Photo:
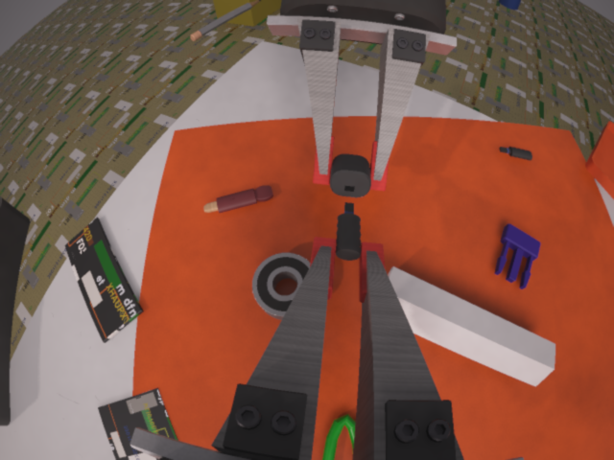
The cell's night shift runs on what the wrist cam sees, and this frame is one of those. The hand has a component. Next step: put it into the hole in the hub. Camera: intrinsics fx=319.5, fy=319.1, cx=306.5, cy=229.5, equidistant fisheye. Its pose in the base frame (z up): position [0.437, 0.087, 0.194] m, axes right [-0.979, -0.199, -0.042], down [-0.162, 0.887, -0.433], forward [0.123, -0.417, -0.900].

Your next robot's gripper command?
It's lined up and straight, so guide it straight in.
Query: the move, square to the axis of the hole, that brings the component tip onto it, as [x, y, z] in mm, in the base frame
[0.0, 0.0, 0.0]
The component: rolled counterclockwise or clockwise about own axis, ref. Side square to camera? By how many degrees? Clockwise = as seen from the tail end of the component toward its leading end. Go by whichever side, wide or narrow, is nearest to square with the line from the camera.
Unclear from this view: somewhere between 28° clockwise and 5° counterclockwise. A closer look or another angle would help.
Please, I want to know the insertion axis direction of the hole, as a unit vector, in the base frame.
[0.09, -0.91, -0.40]
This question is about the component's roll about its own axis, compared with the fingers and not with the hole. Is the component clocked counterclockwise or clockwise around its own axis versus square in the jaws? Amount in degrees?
Can't tell exactly from this view: probably between 6° clockwise and 27° counterclockwise. I'd look again from closer, or from another side.
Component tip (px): (349, 204)
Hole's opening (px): (349, 188)
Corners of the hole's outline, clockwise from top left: (345, 185), (354, 186), (353, 191), (344, 190)
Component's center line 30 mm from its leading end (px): (348, 248)
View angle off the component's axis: 36°
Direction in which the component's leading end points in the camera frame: [0.11, -0.65, 0.75]
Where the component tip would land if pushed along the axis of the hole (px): (349, 188)
